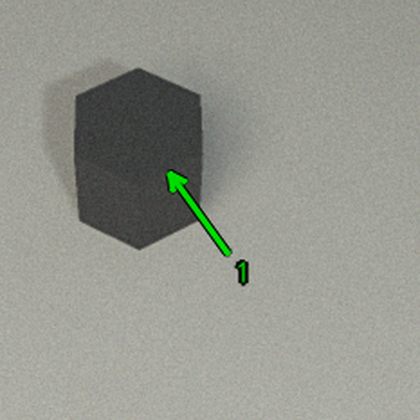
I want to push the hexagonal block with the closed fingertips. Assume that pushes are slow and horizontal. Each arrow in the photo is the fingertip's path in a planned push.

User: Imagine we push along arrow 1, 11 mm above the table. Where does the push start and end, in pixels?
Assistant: From (227, 252) to (170, 174)

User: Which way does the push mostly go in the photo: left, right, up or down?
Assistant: up

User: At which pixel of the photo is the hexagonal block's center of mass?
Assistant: (138, 159)

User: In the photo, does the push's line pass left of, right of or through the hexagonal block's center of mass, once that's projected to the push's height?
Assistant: Right of it

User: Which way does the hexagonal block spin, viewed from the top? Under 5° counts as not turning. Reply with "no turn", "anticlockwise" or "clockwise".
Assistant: anticlockwise
